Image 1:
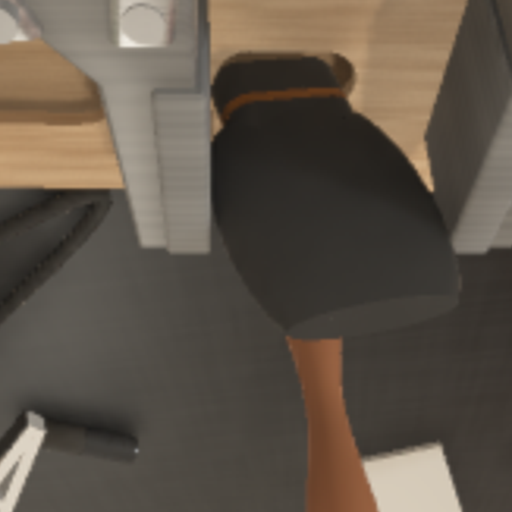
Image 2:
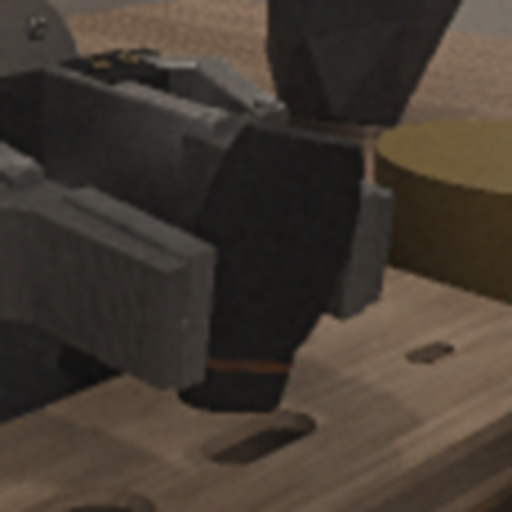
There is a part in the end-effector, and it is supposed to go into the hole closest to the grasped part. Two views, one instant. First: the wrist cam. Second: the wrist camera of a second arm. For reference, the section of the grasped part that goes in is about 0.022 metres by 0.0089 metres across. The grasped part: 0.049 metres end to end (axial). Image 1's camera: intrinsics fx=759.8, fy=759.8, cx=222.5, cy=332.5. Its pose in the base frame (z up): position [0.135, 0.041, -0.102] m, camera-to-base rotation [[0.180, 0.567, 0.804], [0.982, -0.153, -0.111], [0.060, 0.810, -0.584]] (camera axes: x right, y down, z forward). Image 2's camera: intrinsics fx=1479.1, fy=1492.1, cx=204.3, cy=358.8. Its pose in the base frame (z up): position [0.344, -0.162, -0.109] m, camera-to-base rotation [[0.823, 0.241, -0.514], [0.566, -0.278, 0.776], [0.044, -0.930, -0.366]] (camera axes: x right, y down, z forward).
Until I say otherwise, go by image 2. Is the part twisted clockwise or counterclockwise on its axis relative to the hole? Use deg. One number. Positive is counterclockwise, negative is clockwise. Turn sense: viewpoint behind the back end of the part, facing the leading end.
-8
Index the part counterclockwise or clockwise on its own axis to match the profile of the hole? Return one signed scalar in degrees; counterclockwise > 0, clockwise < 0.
8
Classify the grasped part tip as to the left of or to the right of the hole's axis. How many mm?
5.6 mm left
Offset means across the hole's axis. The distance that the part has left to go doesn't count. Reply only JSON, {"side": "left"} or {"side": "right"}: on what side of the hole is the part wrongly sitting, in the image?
{"side": "left"}
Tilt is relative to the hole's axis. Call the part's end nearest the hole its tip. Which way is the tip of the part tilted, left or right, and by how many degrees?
Left, 16 degrees
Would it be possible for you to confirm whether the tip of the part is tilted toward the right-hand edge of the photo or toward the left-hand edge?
It is tilted toward the left-hand edge.
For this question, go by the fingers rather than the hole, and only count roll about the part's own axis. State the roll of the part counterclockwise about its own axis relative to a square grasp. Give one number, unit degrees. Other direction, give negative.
-9
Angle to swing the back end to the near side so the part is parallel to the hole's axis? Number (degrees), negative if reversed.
8
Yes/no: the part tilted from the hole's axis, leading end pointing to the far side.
no
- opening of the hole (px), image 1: (285, 81)
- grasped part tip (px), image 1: (270, 79)
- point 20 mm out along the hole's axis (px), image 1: (290, 156)
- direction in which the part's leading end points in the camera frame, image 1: [-0.27, -0.84, 0.48]
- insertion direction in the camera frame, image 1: [0.01, -0.81, 0.59]
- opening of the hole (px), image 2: (259, 436)
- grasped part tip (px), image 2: (227, 402)
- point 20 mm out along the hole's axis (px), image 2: (260, 332)
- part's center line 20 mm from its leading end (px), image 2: (259, 295)
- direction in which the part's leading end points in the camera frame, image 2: [-0.26, 0.92, 0.28]
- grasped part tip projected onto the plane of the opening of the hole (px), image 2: (228, 433)
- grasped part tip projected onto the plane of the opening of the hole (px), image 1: (269, 57)
